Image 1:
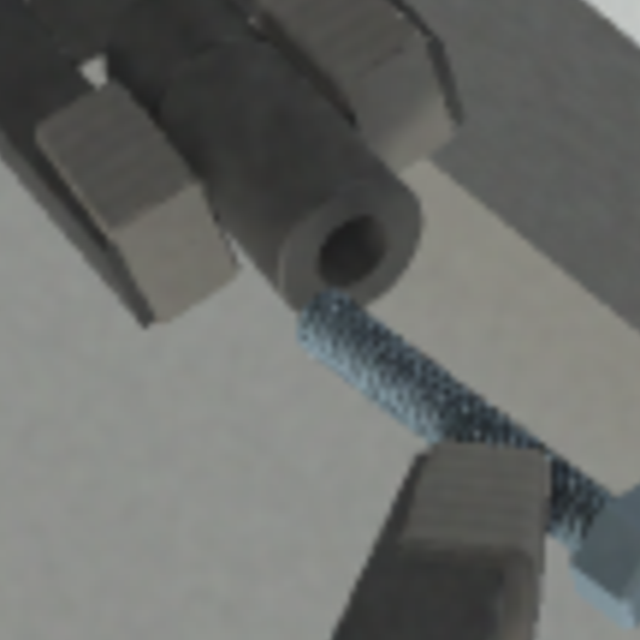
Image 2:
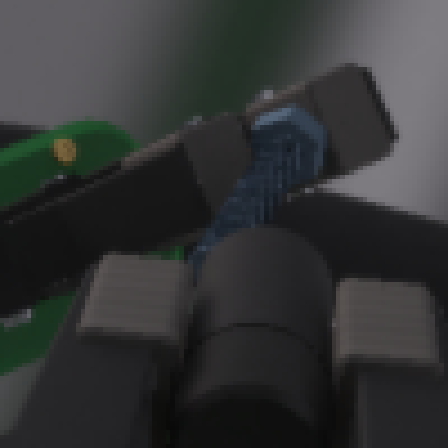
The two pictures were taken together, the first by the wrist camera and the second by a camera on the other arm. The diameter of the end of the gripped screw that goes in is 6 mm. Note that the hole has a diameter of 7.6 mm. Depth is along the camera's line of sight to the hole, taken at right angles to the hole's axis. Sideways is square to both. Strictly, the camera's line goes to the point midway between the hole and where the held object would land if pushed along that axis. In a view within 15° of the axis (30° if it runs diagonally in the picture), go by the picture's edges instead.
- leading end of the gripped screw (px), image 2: (211, 270)
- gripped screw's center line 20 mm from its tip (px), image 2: (255, 198)
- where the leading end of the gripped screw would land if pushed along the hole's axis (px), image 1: (290, 284)
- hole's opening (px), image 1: (353, 251)
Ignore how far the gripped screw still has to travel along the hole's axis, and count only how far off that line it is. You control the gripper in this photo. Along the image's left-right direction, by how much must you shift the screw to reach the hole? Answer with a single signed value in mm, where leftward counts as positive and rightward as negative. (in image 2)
-6.4 mm
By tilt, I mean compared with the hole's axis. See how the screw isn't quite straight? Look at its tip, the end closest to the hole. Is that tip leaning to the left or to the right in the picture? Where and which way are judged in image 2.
Left
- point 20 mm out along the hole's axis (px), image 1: (473, 385)
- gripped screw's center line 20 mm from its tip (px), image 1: (482, 441)
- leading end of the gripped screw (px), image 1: (318, 317)
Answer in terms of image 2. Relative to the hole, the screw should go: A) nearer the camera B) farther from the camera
A
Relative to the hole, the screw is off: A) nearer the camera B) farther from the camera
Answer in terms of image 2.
B
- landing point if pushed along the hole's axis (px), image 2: (207, 288)
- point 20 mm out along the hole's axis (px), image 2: (271, 220)
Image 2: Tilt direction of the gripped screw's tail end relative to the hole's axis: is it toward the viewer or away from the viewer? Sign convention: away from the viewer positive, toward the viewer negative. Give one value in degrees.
-6.1
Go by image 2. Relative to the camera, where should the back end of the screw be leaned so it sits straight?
Away from the camera
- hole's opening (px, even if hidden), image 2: (264, 286)
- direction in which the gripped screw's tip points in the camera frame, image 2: [-0.20, 0.38, -0.90]
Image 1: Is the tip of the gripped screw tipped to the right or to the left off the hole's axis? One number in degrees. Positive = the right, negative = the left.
-10.3
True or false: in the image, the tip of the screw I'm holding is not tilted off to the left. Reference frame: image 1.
False
